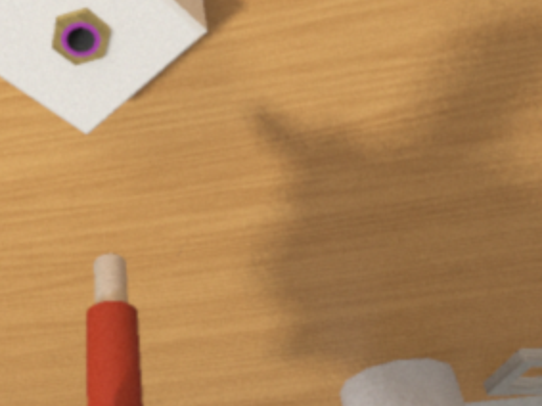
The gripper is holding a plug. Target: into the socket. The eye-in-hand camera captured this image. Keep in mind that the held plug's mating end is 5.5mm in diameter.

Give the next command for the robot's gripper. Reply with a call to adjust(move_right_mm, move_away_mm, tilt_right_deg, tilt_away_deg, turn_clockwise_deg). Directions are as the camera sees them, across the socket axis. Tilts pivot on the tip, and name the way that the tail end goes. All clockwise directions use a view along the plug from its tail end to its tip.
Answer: adjust(-4.7, -0.4, 0, 0, 0)
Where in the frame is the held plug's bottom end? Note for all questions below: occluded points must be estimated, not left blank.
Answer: (110, 260)
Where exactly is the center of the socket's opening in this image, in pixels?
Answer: (80, 39)
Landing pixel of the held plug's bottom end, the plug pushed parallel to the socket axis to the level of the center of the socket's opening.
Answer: (102, 41)
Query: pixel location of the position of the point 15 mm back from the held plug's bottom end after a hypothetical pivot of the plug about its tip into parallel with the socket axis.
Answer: (112, 335)
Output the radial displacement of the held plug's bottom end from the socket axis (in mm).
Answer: 4.7
